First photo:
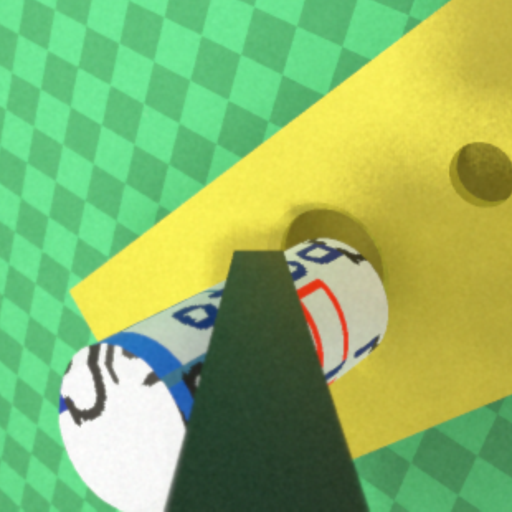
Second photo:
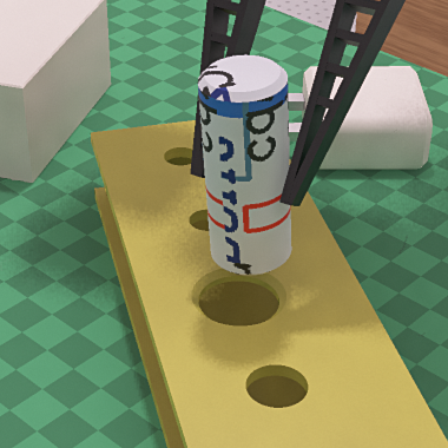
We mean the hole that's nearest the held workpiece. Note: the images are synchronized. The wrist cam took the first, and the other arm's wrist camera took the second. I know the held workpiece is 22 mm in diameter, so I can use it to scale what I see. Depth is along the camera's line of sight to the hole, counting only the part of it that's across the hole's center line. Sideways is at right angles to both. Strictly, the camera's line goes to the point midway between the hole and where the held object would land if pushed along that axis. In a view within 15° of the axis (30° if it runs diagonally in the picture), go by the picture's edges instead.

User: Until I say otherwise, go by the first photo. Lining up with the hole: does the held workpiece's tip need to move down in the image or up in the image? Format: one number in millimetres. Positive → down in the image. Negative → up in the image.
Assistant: -5.2

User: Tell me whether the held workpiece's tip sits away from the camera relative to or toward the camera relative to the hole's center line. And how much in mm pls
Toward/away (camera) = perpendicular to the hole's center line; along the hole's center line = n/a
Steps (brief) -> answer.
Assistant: The first photo: tip at [335, 297], hole at [325, 268]
The second photo: tip at [251, 254], hole at [239, 295]
Let g be the gap along the axis, d the offset away from the first photo's camera, and s the offset downward in the first photo
s ≈ 5.2 mm
In the first photo it looks 1.4 mm out along the axis: 0.58 g + 0.81 d - 0.02 s = 1.4
In the second photo it looks 11.3 mm out along the axis: 0.78 g - 0.58 d + 0.23 s = 11.3
Solving: g = 9.4 mm, d = -4.8 mm
Final answer: 4.8 mm toward
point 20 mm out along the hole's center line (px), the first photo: [269, 309]
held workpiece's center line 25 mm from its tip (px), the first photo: [253, 347]
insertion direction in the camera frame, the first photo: [0.55, -0.18, 0.82]
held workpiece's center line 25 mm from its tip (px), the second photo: [247, 177]
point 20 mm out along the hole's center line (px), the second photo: [240, 236]
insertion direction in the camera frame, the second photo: [0.00, 0.78, 0.62]
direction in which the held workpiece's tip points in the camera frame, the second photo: [0.07, 0.78, 0.63]
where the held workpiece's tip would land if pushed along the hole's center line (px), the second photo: [250, 281]
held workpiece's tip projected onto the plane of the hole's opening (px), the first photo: [359, 278]

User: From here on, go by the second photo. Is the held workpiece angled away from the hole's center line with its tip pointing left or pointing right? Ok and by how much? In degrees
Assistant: 4° right
